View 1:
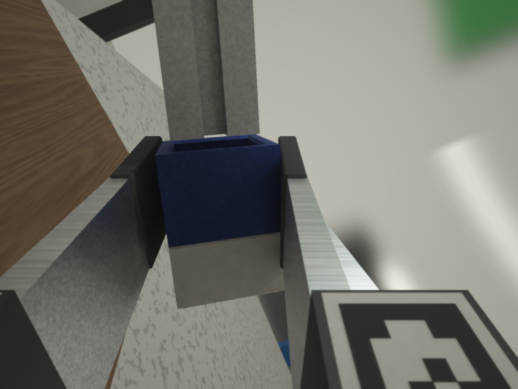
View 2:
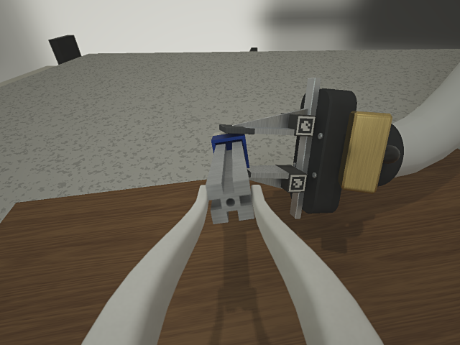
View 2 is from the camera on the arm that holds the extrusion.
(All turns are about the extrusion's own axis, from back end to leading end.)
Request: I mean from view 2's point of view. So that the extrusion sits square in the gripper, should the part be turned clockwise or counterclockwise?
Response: clockwise
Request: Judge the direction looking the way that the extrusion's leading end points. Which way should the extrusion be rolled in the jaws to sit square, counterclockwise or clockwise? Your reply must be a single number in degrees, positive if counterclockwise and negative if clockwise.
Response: -9
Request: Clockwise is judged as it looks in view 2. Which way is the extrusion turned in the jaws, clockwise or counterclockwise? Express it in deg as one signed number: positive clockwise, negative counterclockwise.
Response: -9
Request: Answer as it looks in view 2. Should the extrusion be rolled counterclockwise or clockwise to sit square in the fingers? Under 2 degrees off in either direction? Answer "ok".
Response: clockwise
